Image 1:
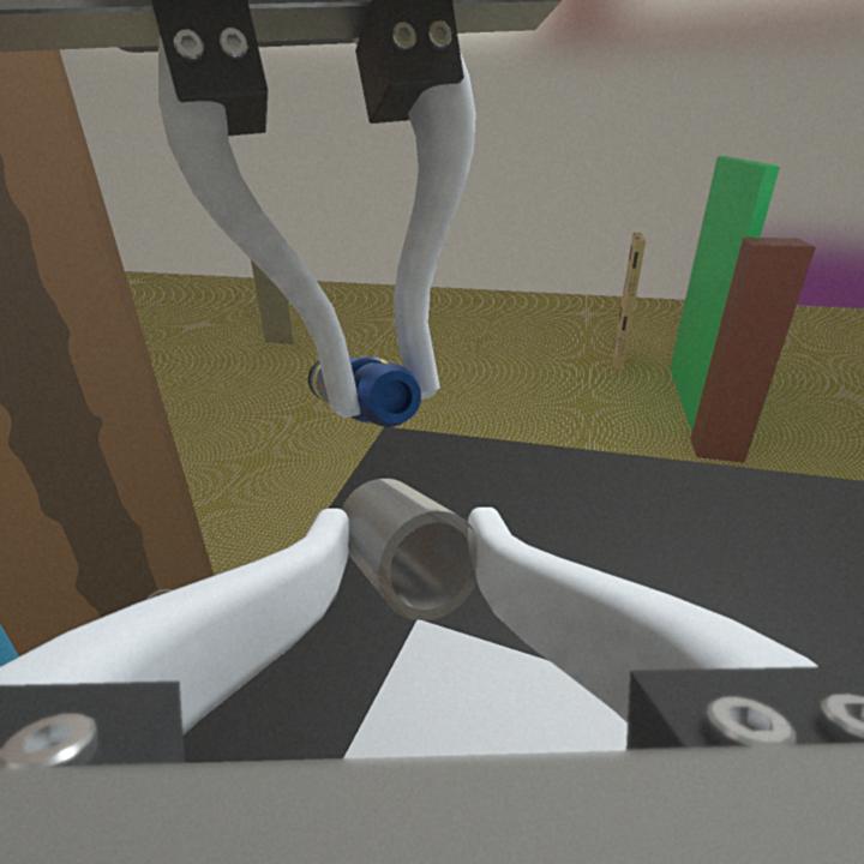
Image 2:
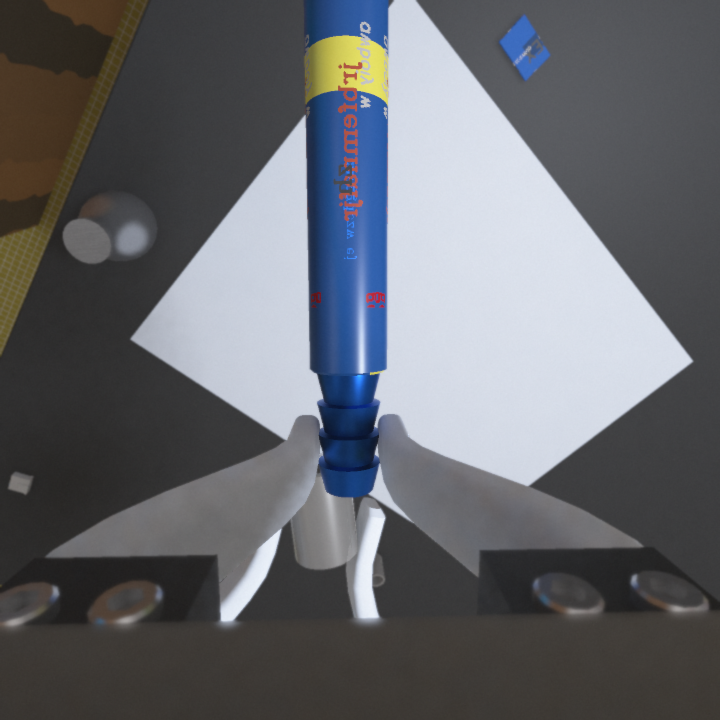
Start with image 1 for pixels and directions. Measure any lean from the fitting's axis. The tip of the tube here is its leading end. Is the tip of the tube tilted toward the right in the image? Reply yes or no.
no
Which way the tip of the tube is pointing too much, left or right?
It points too much to the left.
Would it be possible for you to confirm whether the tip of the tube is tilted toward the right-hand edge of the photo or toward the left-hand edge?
It is tilted toward the left-hand edge.
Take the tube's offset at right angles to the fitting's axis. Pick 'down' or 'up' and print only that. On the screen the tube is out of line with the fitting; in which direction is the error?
down
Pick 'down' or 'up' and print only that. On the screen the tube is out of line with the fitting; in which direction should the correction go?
up
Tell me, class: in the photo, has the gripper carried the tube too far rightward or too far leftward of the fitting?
It has carried it too far leftward.
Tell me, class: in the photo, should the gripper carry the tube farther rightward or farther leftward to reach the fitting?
It should carry it farther rightward.
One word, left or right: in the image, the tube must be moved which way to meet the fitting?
right
